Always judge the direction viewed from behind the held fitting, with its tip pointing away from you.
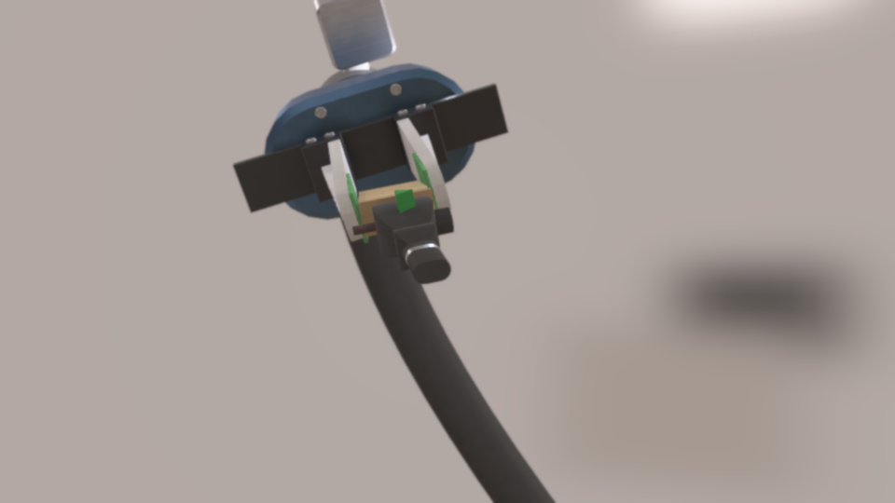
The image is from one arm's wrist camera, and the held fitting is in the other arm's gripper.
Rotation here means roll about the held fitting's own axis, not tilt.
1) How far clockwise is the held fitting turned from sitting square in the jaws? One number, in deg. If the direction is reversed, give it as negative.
-7

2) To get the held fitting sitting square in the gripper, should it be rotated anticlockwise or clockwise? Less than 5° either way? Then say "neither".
Clockwise
